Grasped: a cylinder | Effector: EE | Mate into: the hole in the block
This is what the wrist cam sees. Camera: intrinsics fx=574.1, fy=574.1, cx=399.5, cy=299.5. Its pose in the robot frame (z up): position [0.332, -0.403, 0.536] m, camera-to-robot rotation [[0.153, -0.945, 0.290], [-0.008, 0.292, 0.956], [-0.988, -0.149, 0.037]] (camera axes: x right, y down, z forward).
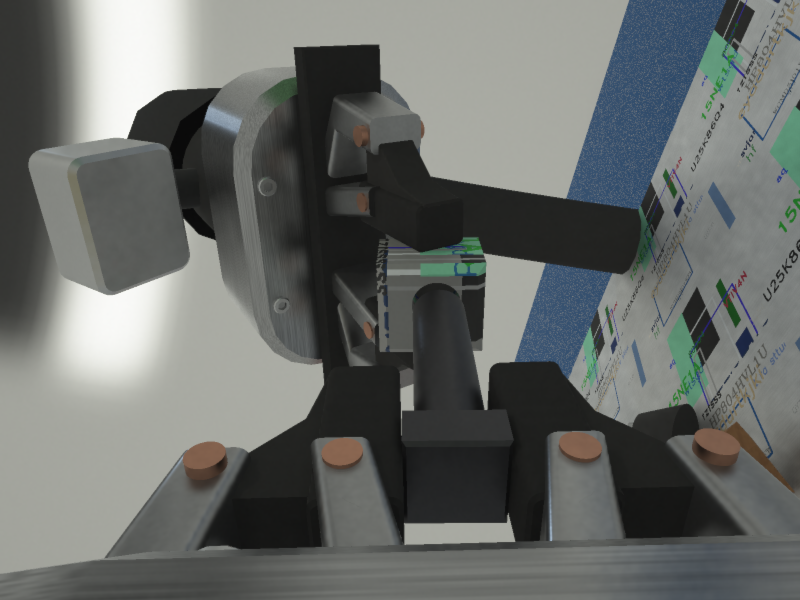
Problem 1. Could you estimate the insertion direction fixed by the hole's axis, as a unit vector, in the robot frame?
[0.67, 0.74, 0.08]
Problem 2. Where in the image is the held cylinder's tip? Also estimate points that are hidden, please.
[438, 312]
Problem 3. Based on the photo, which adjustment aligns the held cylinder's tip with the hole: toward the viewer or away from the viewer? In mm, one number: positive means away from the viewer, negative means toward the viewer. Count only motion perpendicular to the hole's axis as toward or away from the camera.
2.6
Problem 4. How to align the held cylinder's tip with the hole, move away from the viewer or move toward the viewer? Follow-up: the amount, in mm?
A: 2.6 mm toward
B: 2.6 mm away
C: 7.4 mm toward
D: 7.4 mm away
B
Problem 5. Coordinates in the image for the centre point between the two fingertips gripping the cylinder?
[443, 397]
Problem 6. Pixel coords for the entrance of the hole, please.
[436, 305]
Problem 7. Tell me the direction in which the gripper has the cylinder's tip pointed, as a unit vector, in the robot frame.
[0.67, 0.74, 0.08]
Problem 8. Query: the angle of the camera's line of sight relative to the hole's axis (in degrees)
26
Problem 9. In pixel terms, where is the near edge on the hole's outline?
[434, 282]
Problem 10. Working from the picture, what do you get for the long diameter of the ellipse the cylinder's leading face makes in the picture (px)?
47
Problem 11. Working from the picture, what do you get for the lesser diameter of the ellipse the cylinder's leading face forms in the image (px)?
42
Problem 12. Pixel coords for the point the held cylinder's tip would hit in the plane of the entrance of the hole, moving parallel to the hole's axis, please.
[436, 294]
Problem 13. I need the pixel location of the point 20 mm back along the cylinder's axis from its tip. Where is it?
[444, 368]
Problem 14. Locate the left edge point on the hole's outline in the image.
[412, 307]
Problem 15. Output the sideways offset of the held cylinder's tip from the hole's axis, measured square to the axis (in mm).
2.6
